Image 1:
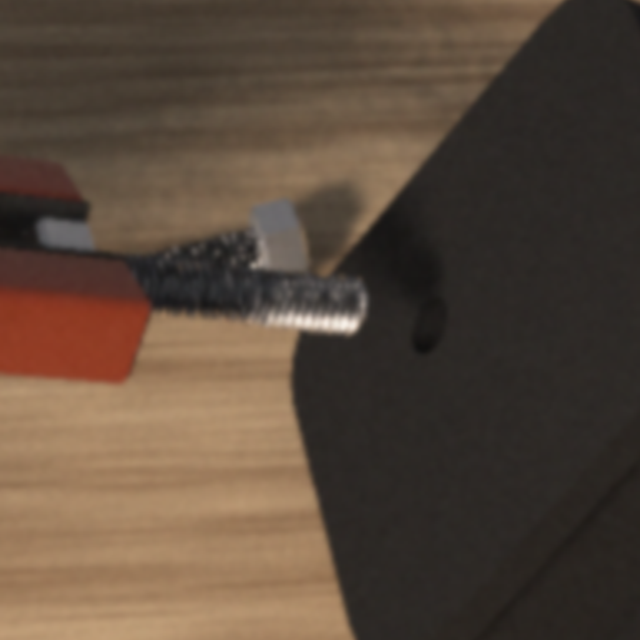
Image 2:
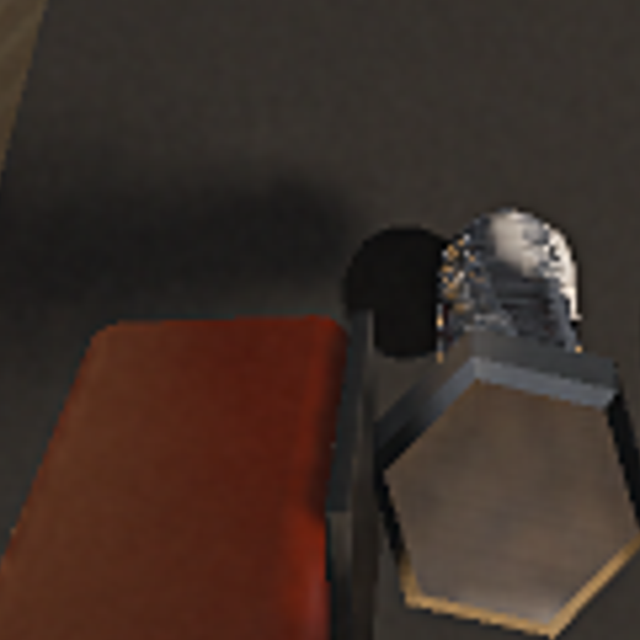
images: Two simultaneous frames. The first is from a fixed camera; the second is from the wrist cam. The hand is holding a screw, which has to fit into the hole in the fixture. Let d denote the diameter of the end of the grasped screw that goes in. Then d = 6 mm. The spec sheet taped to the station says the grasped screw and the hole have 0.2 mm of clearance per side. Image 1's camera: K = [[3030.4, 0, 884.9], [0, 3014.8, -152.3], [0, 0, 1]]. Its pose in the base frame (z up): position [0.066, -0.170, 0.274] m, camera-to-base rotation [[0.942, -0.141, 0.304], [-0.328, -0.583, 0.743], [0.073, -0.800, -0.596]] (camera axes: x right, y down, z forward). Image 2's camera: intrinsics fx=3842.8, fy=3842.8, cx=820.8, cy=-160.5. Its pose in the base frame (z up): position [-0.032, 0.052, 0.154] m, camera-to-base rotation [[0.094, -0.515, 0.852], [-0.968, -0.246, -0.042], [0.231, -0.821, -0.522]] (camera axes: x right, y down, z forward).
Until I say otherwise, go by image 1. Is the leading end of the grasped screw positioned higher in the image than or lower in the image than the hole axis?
Lower

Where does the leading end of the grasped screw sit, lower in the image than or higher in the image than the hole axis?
Lower

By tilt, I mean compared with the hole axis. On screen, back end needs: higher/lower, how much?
Higher, 11°

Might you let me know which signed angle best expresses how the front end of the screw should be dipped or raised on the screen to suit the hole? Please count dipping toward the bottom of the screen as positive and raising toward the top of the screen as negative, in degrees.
+11°

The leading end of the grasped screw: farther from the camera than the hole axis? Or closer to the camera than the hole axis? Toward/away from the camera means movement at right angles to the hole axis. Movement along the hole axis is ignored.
Closer

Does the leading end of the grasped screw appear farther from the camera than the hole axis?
No

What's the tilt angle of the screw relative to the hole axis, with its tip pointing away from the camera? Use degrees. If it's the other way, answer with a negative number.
-3

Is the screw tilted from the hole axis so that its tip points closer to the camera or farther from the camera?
Closer
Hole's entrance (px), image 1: (429, 325)
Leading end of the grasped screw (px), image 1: (353, 306)
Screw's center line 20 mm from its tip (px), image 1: (175, 287)
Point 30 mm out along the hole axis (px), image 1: (193, 245)
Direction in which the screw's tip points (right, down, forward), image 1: [0.79, 0.18, 0.59]
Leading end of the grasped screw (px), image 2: (506, 272)
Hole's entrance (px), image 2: (405, 292)
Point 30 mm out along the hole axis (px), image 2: (372, 318)
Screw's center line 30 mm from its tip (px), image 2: (511, 458)
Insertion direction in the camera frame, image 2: [-0.06, 0.08, 0.99]
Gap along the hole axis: 0.0129 m
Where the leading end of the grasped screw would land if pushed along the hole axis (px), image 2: (510, 264)
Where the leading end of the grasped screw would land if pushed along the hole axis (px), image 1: (452, 339)
